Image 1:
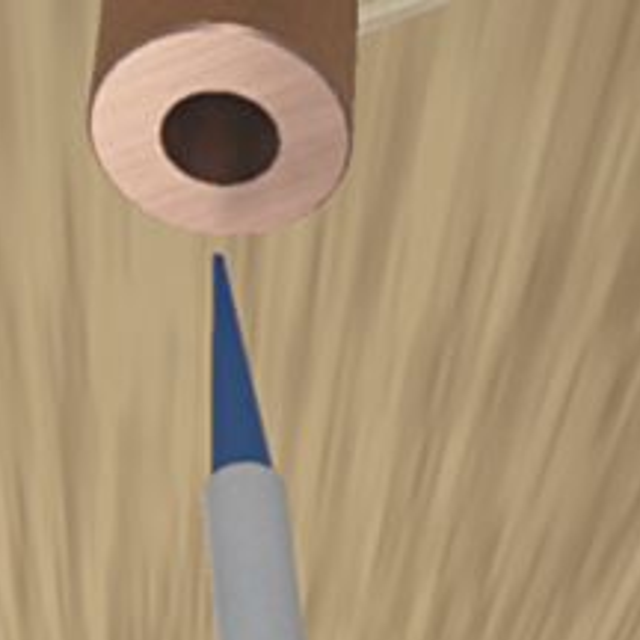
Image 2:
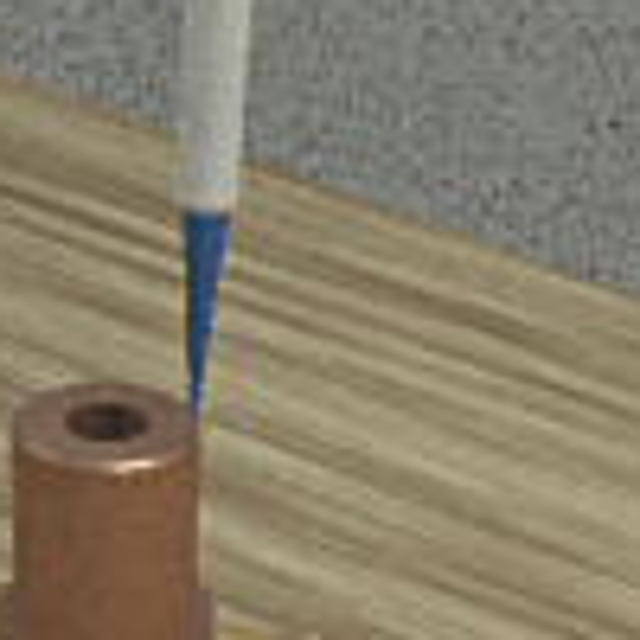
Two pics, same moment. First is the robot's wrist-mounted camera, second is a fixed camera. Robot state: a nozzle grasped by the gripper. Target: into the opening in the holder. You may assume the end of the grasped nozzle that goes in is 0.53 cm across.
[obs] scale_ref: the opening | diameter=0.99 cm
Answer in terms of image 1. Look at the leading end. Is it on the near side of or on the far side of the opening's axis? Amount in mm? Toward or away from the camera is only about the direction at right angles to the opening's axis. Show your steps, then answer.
Image 1: leading end at [217, 257], opening at [220, 139]
Image 2: leading end at [193, 412], opening at [106, 422]
Let g be the gap along the axis, d the offset away from image 1's camera, and s the offset to the right in image 1
s ≈ 0.7 mm
In image 1 it looks 9.3 mm out along the axis: 0.68 g + 0.73 d = 9.3
In image 2 it looks 1.3 mm out along the axis: 0.89 g - 0.15 d + 0.42 s = 1.3
Solving: g = 2.8 mm, d = 10.1 mm
Answer: 10.1 mm to the far side
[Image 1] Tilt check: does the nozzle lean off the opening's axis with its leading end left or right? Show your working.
Leading end at [217, 257]
30 mm back along its center line: [250, 550]
If it were straight, that would be at [193, 549]
The difference has a component of 57.2 px right
At about 12.8 px/mm, that's 57.2 / 12.8 = 4.5 mm
Its tail end leans asin(4.5 / 30) = 9° that way, so its leading end points left
Answer: left
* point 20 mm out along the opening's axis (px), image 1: [203, 332]
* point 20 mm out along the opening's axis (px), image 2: [107, 258]
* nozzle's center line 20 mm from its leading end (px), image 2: [204, 239]
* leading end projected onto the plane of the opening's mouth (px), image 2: [192, 435]
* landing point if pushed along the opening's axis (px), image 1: [220, 231]
